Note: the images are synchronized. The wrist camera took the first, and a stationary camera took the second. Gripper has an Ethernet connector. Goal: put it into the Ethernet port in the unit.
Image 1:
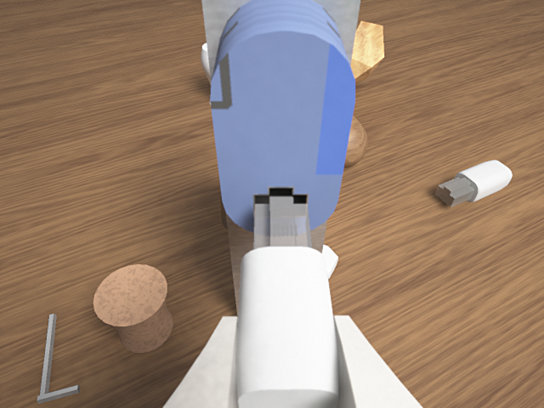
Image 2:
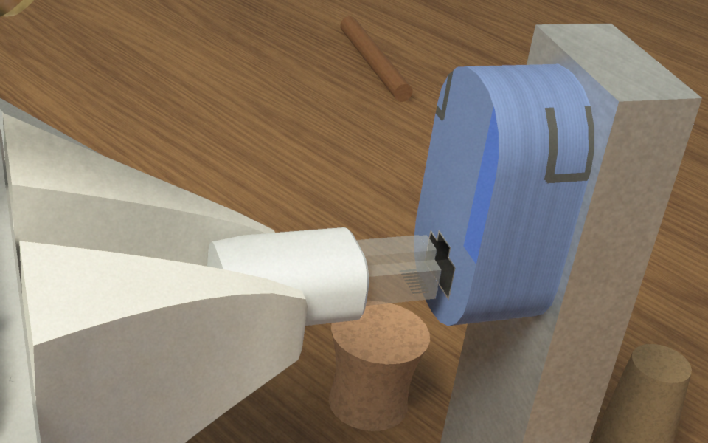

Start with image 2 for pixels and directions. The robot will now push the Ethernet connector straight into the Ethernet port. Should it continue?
Yes. It's lined up and straight, so slide it straight in.
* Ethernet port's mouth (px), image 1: [280, 205]
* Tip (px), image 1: [280, 213]
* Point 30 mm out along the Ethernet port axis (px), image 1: [285, 325]
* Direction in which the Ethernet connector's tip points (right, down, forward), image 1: [-0.01, -0.70, 0.71]
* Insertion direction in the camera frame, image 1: [-0.01, -0.70, 0.71]
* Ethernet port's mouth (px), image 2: [439, 264]
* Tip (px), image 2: [428, 266]
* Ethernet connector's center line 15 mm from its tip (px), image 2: [353, 273]
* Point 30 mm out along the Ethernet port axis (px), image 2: [288, 278]
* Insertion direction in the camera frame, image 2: [0.94, -0.07, 0.33]
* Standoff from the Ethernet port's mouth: 2 mm
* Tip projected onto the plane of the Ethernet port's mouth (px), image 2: [439, 265]
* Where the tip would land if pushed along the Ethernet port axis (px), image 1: [280, 206]
